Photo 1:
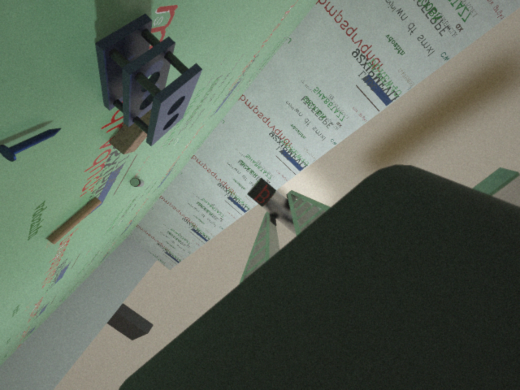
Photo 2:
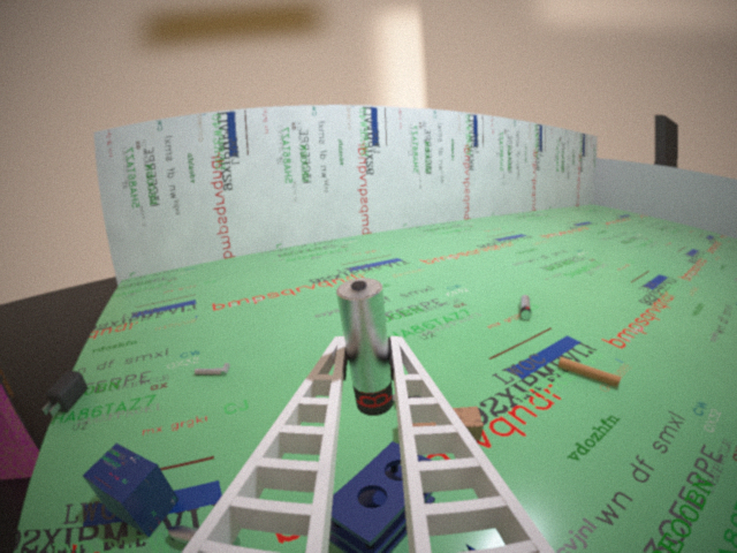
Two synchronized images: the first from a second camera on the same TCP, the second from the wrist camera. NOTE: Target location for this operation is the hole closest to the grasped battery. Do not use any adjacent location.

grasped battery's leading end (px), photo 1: [253, 185]
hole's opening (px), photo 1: [176, 105]
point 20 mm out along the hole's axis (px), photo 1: [202, 129]
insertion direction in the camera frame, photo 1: [-0.72, -0.66, -0.20]
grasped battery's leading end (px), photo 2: [375, 403]
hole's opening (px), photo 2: [372, 496]
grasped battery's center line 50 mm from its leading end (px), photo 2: [359, 287]
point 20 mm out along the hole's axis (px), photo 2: [370, 473]
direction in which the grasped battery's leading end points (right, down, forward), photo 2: [0.11, 0.90, 0.42]
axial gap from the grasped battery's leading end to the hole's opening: 67 mm
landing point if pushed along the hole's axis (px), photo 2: [379, 500]
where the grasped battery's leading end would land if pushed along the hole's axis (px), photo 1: [171, 110]

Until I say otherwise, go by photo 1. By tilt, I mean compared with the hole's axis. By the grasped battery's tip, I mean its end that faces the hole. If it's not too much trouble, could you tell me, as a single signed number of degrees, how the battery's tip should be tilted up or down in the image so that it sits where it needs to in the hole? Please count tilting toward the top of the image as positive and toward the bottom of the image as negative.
+2.3°

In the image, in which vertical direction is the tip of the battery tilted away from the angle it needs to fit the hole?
Down

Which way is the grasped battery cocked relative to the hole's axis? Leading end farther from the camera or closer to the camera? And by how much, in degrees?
farther, 6.1°

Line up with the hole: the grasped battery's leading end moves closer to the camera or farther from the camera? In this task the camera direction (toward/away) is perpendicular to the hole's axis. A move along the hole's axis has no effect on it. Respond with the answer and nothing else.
farther
